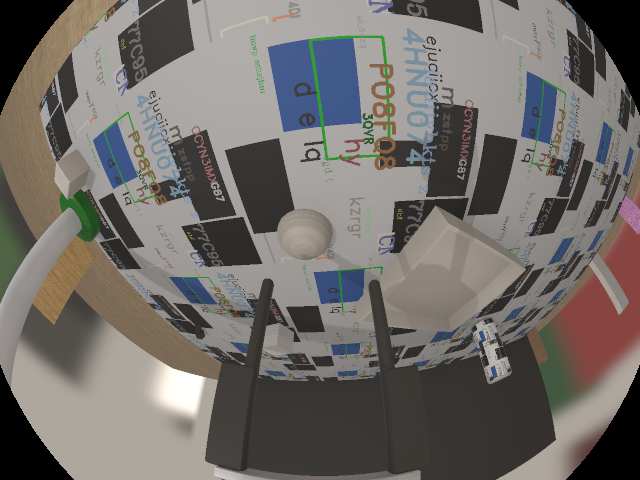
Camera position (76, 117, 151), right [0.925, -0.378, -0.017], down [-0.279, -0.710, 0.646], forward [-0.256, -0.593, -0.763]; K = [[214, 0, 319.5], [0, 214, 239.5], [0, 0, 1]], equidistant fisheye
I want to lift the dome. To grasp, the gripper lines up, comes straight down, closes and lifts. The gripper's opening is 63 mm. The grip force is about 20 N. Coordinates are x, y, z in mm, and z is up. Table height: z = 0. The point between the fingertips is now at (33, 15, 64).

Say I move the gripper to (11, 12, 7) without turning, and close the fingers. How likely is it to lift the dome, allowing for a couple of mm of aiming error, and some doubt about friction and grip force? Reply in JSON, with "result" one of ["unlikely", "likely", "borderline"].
{"result": "likely"}

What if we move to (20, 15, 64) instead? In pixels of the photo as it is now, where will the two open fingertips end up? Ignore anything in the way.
(257, 286) and (349, 288)

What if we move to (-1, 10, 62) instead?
(239, 292) and (322, 296)
